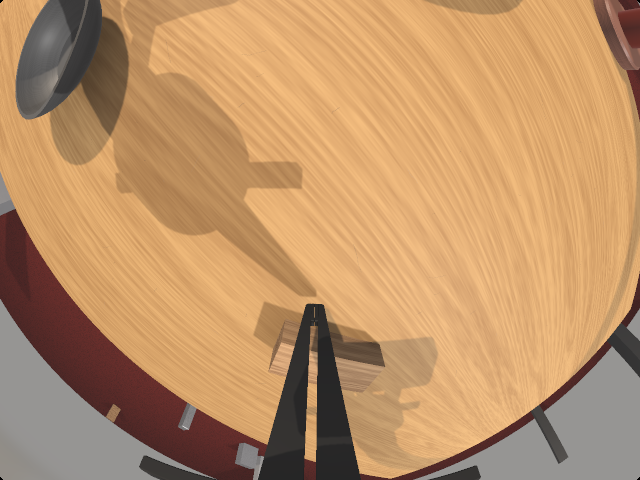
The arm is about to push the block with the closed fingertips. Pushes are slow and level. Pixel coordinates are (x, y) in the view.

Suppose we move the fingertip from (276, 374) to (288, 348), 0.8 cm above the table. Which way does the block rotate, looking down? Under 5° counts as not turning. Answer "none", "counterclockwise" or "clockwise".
clockwise
